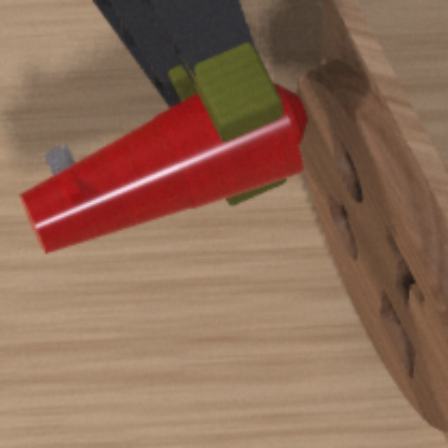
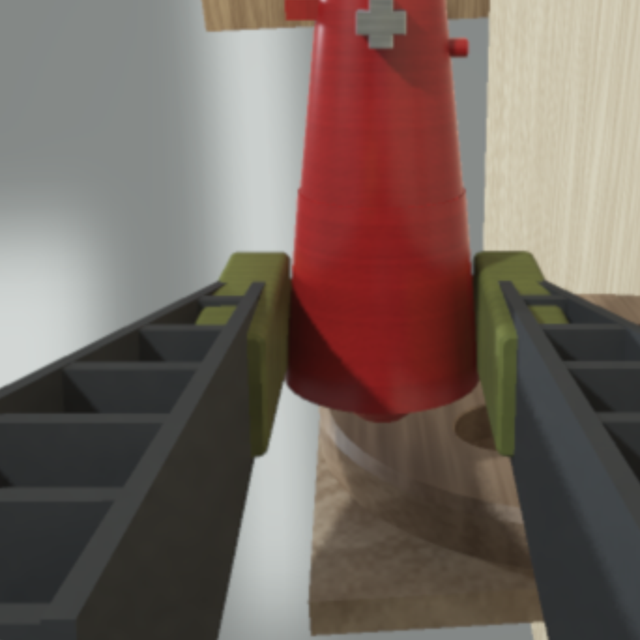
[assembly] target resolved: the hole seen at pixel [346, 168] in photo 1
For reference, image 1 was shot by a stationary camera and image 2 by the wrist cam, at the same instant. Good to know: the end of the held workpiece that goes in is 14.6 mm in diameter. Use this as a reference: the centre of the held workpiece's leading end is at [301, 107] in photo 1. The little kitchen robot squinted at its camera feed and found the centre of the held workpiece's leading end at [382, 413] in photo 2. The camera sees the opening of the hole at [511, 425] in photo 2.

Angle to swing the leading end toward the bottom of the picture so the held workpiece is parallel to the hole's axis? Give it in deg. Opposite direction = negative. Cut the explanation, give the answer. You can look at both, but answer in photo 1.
+1.3

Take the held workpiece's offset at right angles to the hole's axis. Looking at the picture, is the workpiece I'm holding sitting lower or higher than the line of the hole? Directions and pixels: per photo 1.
higher

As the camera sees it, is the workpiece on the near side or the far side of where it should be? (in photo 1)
the near side

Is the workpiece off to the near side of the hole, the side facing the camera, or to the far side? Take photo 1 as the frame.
near

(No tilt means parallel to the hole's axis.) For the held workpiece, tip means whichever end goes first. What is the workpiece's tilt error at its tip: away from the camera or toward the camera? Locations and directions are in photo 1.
The tip is off by 2.3° toward the camera.

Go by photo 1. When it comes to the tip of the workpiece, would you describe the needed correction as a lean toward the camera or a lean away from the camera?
Away

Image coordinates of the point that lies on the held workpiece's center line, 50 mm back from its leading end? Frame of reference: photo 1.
[93, 197]

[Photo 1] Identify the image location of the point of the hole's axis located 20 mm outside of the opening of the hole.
[265, 201]

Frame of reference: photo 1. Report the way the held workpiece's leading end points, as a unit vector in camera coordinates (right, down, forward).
[0.91, -0.41, 0.08]

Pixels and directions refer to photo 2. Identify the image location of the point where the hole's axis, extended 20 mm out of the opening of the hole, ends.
[508, 295]

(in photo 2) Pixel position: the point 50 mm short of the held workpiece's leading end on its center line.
[381, 43]

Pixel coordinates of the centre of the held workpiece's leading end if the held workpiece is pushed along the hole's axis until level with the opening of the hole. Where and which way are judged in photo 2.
[384, 461]

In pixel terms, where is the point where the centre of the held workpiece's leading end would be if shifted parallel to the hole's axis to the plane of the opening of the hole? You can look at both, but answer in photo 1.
[331, 95]
